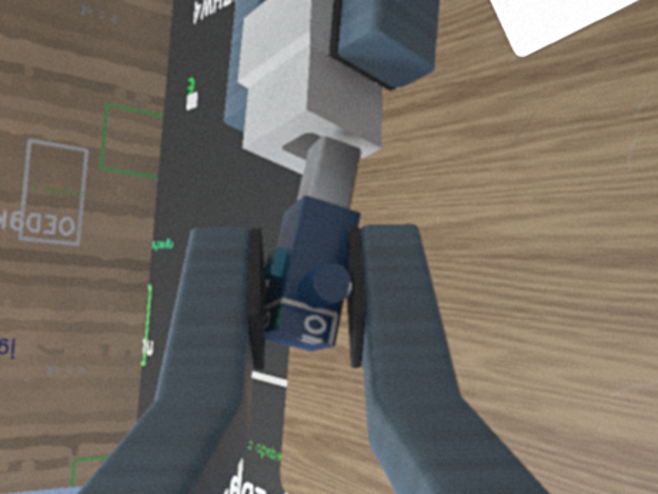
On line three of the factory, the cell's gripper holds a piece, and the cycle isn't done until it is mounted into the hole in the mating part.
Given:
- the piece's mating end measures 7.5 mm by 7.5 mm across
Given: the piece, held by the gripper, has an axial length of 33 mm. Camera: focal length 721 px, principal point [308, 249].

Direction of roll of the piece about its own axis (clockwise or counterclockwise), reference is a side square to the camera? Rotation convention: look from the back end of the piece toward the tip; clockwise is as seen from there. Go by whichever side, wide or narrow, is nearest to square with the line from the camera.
Clockwise

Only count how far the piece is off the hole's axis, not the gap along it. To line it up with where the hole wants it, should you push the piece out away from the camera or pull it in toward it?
Push out

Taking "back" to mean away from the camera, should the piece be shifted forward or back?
back

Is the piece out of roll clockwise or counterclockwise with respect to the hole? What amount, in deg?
Counterclockwise, 20 degrees

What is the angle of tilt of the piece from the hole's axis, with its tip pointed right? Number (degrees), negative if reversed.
9

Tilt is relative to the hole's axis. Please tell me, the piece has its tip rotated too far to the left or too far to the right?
Too far to the right.

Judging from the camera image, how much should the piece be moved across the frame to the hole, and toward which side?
4.0 mm toward the left

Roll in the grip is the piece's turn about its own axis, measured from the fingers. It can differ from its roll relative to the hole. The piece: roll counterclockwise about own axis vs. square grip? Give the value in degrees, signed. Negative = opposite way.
-20

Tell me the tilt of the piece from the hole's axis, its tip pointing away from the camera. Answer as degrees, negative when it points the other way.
-5

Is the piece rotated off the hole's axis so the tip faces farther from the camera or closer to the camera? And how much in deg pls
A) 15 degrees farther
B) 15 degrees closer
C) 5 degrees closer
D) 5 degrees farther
C

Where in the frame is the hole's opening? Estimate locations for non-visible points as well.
[311, 148]

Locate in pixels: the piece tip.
[335, 149]

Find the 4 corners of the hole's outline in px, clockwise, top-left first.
[278, 148], [309, 130], [345, 148], [314, 164]

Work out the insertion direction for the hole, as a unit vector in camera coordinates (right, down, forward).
[0.05, -0.93, 0.37]

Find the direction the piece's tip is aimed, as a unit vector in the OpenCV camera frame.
[0.20, -0.94, 0.28]

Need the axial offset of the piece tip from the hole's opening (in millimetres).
3.1 mm

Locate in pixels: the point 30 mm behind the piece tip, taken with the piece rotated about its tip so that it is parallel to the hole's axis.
[327, 322]

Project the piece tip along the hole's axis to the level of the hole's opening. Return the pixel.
[335, 133]
